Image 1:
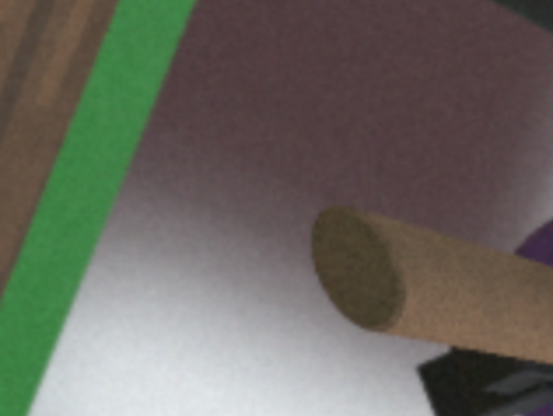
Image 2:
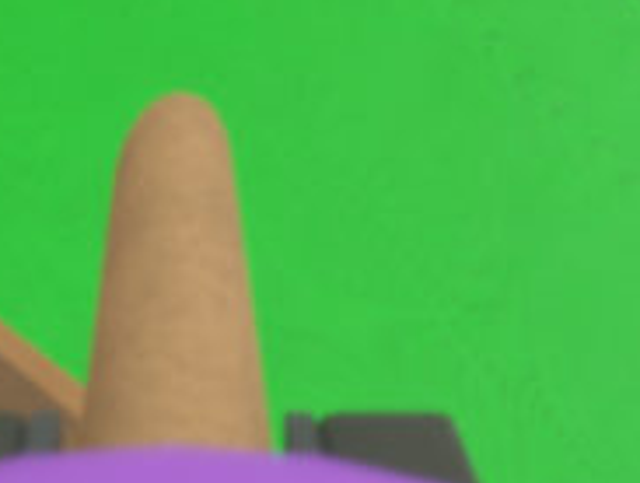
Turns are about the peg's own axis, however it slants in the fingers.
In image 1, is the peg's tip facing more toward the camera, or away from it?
toward

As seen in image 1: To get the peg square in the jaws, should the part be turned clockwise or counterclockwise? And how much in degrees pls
clockwise, 8°
